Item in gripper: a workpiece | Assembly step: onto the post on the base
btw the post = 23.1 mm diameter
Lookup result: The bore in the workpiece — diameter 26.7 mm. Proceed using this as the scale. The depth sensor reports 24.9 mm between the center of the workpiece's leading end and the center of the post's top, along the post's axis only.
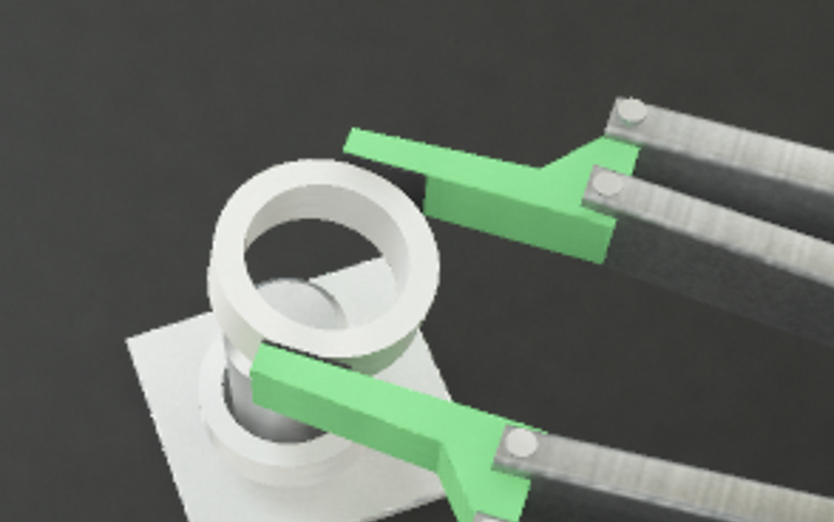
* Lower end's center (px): [317, 287]
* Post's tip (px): [284, 325]
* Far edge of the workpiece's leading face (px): [311, 194]
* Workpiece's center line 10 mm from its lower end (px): [327, 255]
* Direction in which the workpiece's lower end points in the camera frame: [-0.13, 0.38, 0.92]
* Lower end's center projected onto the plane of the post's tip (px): [319, 362]
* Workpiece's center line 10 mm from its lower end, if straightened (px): [315, 253]
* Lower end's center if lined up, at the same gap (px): [278, 249]

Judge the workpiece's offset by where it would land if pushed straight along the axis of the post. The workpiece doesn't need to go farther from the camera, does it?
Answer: Yes, it does.

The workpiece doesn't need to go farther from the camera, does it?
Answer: Yes, it does.

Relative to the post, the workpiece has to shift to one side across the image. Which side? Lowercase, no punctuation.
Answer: left

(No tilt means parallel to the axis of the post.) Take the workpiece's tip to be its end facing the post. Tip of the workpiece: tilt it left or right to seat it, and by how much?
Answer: Right by 10°

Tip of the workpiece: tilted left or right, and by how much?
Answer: Left by 10°

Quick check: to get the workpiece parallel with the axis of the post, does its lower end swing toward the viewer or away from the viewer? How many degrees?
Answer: Toward, 2°

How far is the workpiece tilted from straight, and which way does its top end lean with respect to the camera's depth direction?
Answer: 2 degrees, top end toward the camera
